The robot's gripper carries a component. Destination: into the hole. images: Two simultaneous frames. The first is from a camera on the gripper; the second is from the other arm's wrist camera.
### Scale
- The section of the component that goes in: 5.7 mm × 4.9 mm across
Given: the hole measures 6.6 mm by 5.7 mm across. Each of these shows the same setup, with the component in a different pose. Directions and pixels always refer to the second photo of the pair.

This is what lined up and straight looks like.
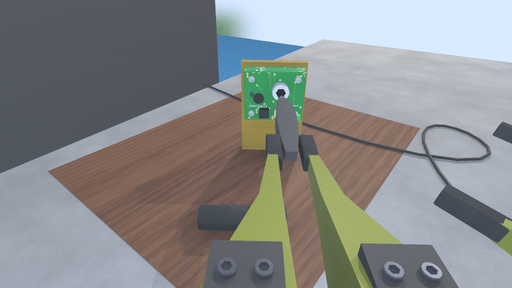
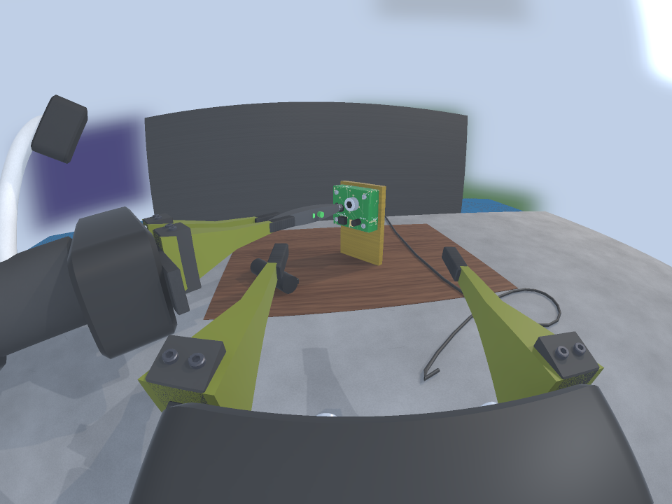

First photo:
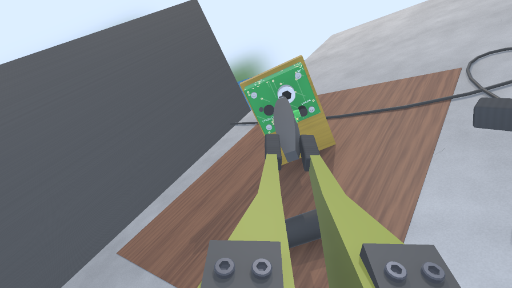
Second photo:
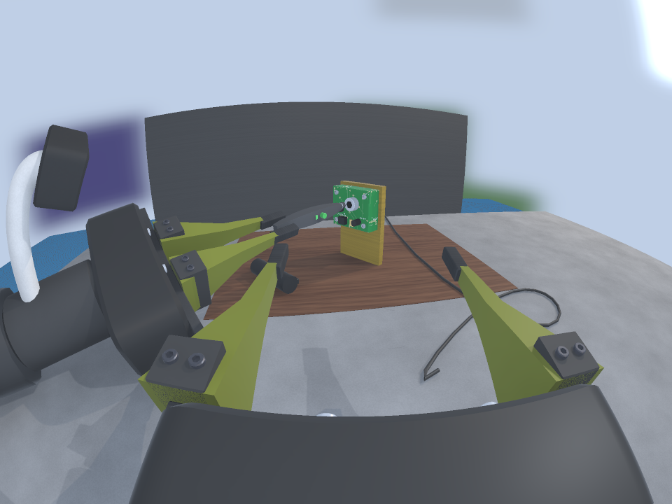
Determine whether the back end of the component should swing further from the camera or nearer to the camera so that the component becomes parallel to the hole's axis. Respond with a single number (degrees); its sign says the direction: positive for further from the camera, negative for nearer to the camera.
-4.0
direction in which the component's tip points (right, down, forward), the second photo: [0.72, -0.35, 0.60]

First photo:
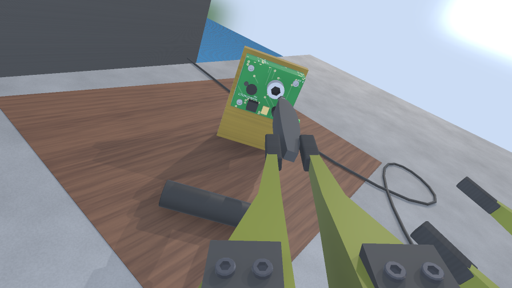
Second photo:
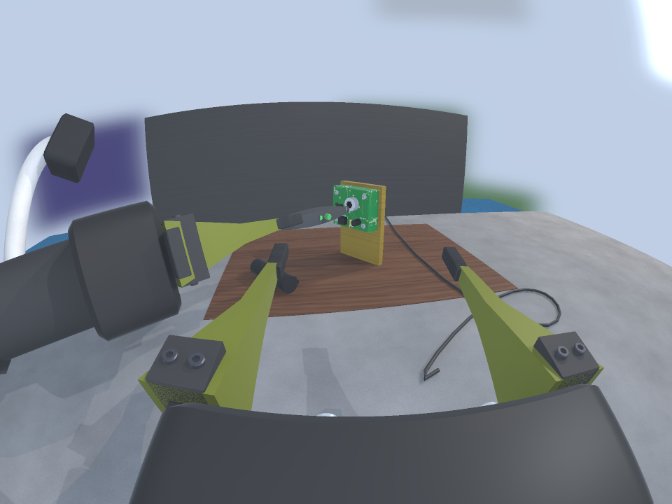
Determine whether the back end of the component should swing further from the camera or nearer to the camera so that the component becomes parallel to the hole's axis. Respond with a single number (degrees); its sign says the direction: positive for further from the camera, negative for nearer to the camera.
0.0
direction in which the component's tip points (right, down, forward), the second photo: [0.70, -0.27, 0.66]

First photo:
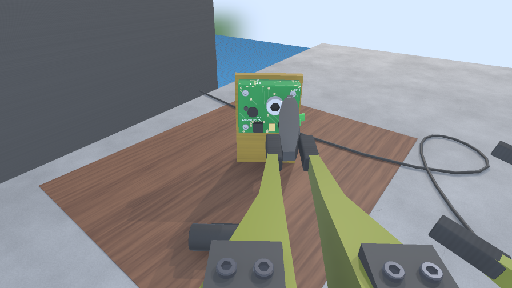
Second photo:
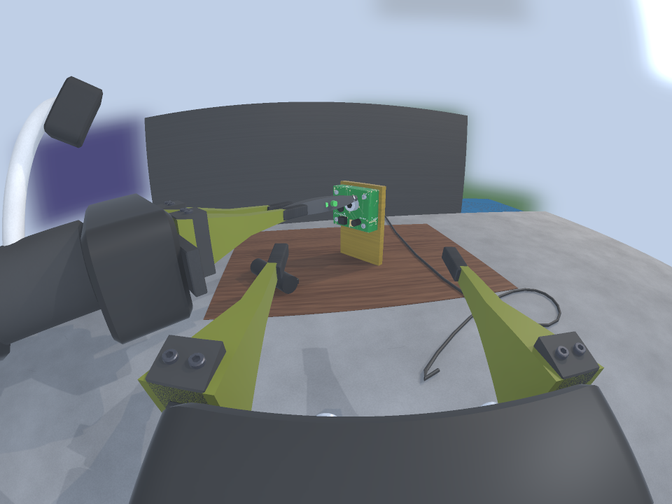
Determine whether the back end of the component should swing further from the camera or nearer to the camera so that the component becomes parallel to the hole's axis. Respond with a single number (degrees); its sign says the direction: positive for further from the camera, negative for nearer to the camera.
-5.1
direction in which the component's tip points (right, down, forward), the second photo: [0.76, -0.26, 0.60]

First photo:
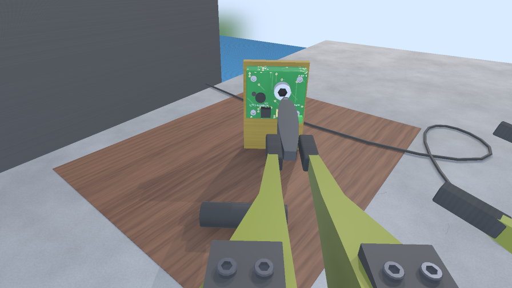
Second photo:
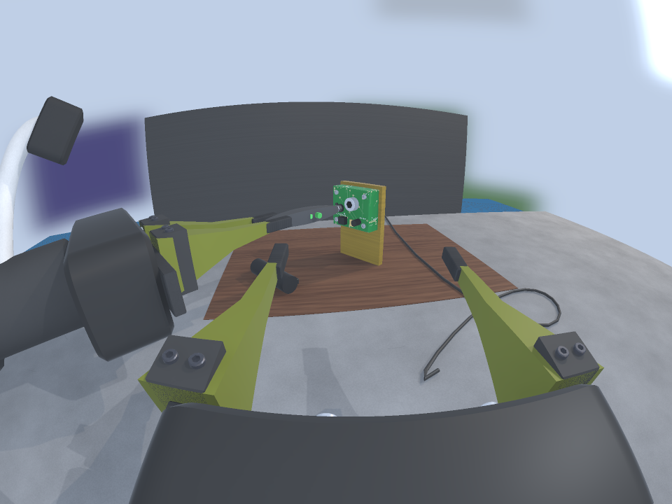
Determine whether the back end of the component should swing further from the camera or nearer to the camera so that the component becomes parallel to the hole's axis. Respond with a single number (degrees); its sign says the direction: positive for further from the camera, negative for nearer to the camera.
-1.5
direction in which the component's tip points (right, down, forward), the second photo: [0.72, -0.25, 0.65]
